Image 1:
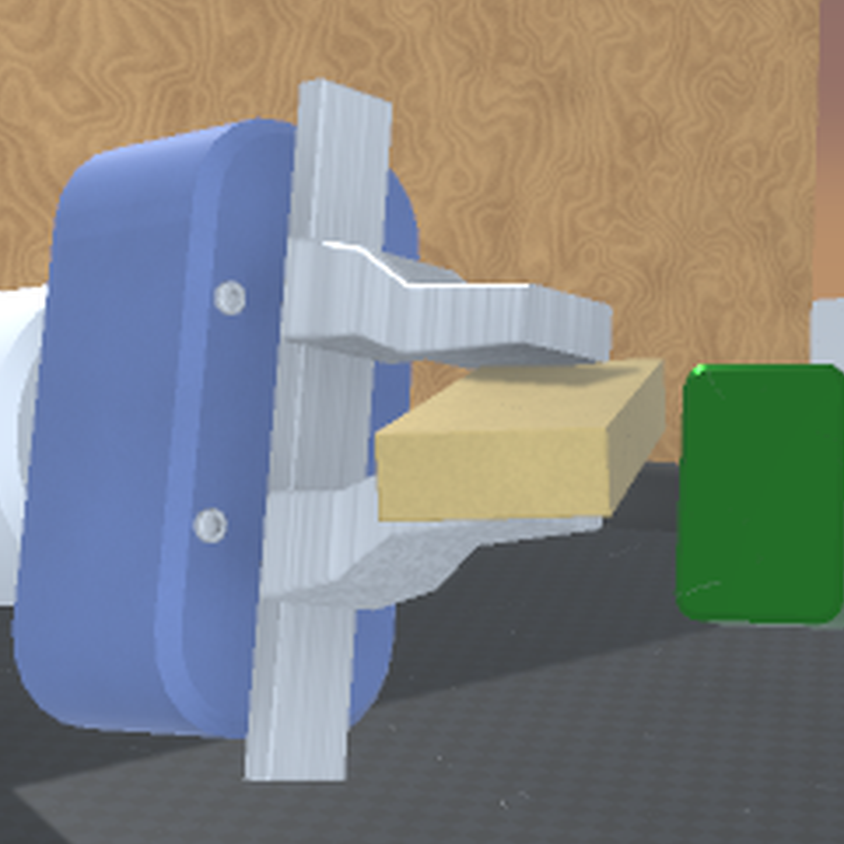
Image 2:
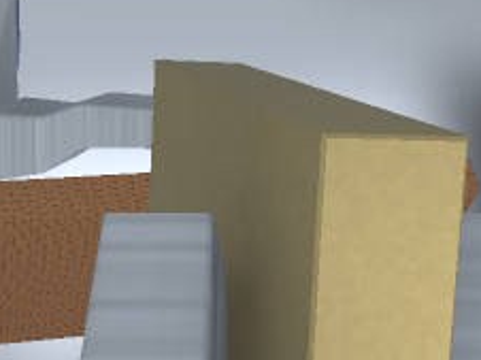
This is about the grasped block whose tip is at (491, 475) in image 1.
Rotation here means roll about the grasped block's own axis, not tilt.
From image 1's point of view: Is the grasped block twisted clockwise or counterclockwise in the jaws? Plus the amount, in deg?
counterclockwise, 4°
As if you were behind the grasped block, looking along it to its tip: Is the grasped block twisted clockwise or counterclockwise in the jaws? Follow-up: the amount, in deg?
clockwise, 4°
